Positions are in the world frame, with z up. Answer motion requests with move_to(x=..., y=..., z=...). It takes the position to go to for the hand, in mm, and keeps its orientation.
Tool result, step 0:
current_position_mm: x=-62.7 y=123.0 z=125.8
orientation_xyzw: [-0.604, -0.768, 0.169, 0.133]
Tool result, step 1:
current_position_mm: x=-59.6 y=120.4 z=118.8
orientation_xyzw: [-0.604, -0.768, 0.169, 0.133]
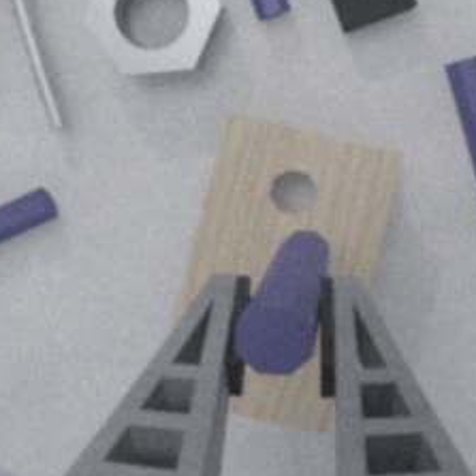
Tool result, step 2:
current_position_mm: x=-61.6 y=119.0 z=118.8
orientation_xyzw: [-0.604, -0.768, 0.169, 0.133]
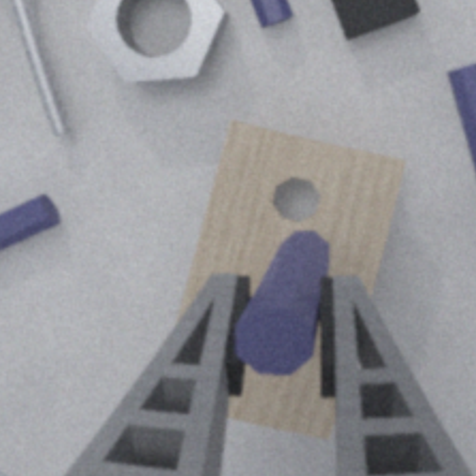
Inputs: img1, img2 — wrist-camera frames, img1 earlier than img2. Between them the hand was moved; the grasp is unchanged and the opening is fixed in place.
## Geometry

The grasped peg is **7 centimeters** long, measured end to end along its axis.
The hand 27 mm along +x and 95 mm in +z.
move_to(x=-34.6, y=119.0, z=213.8)

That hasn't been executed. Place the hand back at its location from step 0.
move_to(x=-62.7, y=123.0, z=125.8)

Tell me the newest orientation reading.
[-0.604, -0.768, 0.169, 0.133]
